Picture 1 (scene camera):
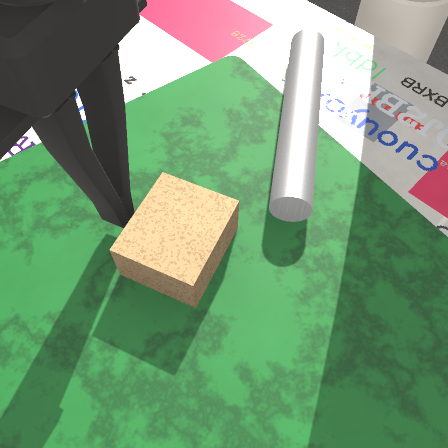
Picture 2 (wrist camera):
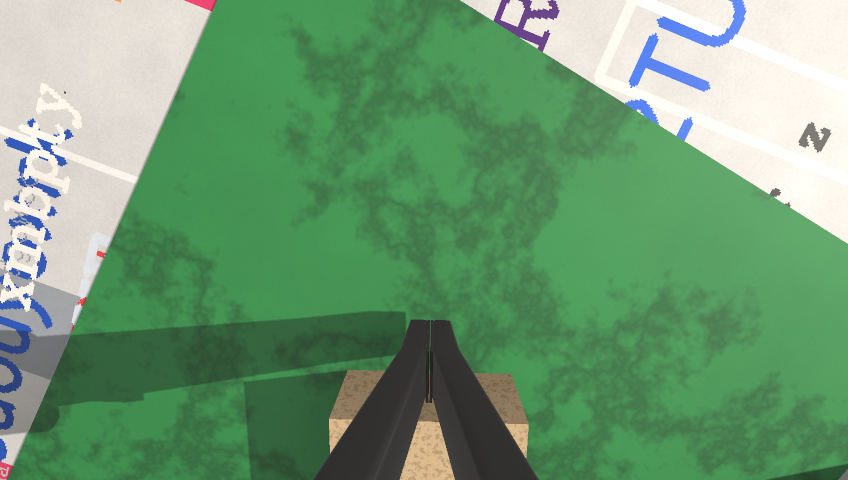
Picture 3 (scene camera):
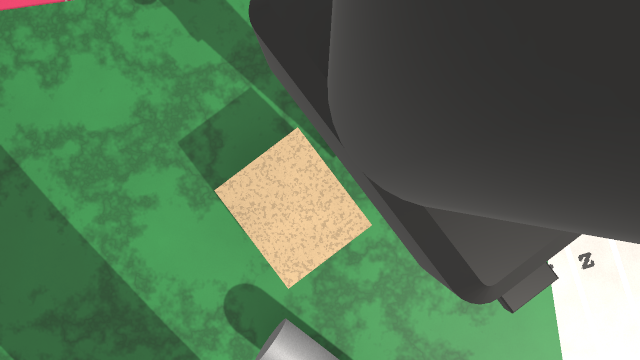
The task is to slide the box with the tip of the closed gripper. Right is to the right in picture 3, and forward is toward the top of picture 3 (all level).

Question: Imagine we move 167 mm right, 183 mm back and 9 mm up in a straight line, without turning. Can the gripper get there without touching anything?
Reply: Yes.
